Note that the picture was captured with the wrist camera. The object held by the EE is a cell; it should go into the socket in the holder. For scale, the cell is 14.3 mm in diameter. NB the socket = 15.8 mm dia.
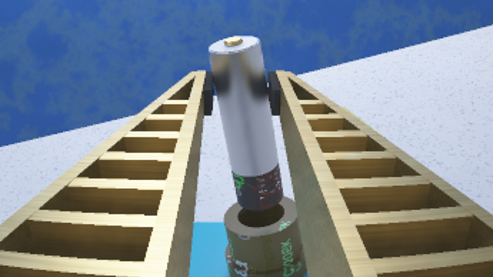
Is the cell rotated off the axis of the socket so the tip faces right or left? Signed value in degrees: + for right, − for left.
0
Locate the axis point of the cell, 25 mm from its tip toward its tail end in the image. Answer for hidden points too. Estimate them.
x=248, y=126
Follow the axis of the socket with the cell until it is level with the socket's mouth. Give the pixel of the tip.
x=265, y=226
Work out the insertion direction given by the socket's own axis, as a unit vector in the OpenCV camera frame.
[0.16, 0.94, 0.29]
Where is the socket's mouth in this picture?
x=260, y=213
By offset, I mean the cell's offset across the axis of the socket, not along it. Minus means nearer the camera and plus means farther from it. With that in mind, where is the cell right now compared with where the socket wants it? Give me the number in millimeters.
-8 mm
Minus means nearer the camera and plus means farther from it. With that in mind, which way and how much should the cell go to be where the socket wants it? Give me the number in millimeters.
+8 mm
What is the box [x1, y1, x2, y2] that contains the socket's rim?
[237, 201, 284, 227]
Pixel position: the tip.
x=260, y=197
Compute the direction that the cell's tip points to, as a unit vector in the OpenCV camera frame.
[0.17, 0.93, 0.34]
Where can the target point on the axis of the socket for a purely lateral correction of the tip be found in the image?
x=256, y=185
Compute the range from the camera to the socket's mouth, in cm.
16.7 cm
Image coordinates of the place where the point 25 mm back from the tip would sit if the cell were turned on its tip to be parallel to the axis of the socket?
x=248, y=124
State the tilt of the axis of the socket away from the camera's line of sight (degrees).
57°
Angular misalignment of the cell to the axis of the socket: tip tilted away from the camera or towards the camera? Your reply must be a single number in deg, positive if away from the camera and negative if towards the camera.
3
